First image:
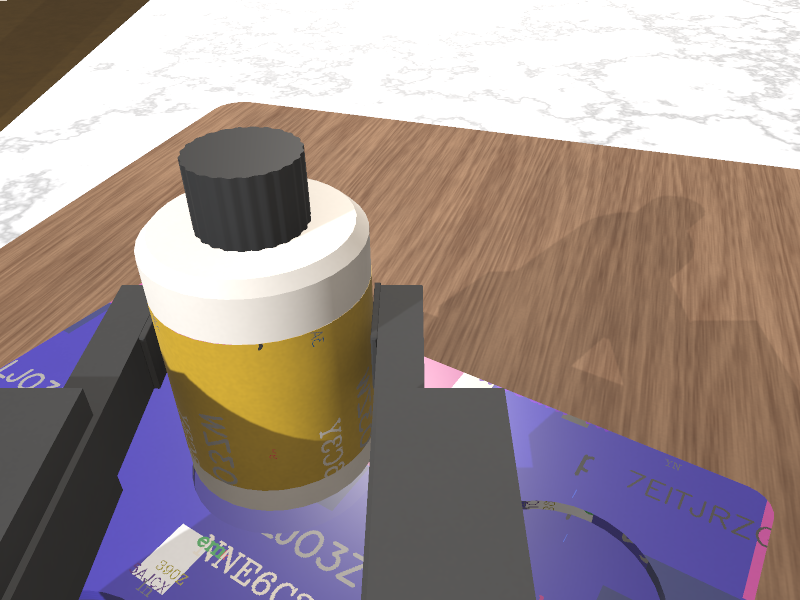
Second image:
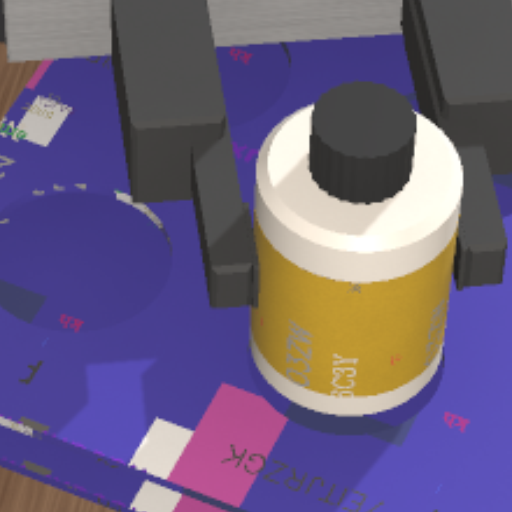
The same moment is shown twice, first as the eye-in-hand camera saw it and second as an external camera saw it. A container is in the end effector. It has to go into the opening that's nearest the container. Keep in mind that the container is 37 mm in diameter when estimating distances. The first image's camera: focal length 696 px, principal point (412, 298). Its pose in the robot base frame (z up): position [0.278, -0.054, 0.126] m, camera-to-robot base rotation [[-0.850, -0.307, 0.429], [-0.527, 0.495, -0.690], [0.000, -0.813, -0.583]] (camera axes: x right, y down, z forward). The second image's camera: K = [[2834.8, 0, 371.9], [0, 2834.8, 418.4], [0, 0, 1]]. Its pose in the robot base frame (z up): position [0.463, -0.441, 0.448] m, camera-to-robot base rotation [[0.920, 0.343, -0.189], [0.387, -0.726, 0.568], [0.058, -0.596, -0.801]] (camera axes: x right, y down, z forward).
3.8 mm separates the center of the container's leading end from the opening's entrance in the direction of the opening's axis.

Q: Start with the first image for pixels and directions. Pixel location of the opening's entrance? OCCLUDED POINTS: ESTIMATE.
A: (287, 454)

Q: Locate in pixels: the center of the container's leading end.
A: (287, 440)

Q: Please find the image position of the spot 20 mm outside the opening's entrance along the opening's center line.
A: (276, 382)

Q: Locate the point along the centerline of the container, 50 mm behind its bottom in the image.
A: (253, 226)

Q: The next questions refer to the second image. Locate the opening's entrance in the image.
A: (346, 356)

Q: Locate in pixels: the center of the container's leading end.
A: (345, 345)

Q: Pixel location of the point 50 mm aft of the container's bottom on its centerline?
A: (360, 169)

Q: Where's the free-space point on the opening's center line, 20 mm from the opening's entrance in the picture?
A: (351, 290)

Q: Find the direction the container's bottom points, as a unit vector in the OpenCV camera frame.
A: [-0.06, 0.60, 0.79]

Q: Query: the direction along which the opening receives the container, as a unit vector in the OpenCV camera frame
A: [-0.06, 0.60, 0.80]

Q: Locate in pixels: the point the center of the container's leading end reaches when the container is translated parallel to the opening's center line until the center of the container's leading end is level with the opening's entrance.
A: (344, 357)

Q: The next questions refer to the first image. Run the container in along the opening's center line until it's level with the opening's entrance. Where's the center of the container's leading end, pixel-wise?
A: (289, 453)

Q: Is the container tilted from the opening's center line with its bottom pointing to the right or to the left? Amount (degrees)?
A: 0°

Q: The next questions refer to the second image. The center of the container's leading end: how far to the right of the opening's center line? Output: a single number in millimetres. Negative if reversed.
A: -0.2
